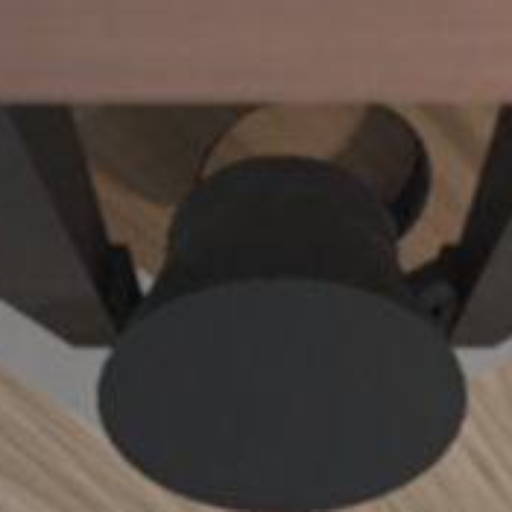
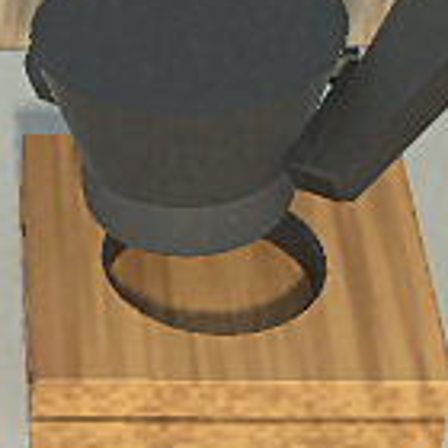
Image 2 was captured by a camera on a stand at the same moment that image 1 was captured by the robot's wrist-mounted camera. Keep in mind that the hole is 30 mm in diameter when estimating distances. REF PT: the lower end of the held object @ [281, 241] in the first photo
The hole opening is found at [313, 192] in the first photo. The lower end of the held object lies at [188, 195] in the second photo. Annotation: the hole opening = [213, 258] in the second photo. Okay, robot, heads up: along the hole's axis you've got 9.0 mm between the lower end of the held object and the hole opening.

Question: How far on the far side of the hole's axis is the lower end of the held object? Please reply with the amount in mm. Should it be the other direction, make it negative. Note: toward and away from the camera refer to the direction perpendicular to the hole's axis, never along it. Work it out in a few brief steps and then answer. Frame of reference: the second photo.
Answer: The second photo: leading end at [188, 195], hole at [213, 258]
The first photo: leading end at [281, 241], hole at [313, 192]
Let g be the gap along the axis, d the offset away from the second photo's camera, and s the offset to the right in the second photo
s ≈ -4.6 mm
In the second photo it looks 8.5 mm out along the axis: 0.75 g + 0.66 d + 0.01 s = 8.5
In the first photo it looks 5.2 mm out along the axis: 0.65 g - 0.72 d - 0.24 s = 5.2
Solving: g = 9.1 mm, d = 2.6 mm
=> 2.6
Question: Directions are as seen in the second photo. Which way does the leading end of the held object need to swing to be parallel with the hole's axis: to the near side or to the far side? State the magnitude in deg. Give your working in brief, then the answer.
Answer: If it were straight, the held object would be seen about 51° from end-on
It's seen about 53° from end-on
Its back end leans 53 - 51 = 2° to the far side, so its leading end points to the near side
=> 2° to the far side
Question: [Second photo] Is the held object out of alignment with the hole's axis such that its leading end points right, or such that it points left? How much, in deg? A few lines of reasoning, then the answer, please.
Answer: Leading end at [188, 195]
20 mm back along its center line: [188, 76]
If it were straight, that would be at [201, 80]
The difference has a component of 14.4 px left
At about 7.49 px/mm, that's 14.4 / 7.49 = 1.9 mm
Its back end leans asin(1.9 / 20) = 5° that way, so its leading end points right
=> 5° right
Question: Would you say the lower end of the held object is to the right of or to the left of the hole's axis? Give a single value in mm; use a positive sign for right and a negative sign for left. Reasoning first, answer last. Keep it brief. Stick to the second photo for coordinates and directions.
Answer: Leading end at [188, 195], hole at [213, 258]
Gap along the axis ≈ 9.0 mm
Pushed straight in, it lands at [183, 243]
Its miss has a component of 32.2 px left
Scale that way ≈ 7.05 px/mm
Offset = 32.2 / 7.05 = 4.6 mm
=> -4.6
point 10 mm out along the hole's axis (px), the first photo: [323, 243]
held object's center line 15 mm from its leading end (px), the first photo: [282, 327]
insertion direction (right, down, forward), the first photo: [-0.11, -0.76, 0.64]
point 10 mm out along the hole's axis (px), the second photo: [220, 205]
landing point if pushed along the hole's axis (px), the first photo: [274, 194]
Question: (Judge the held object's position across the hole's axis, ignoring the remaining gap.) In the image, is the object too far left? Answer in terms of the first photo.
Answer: Yes
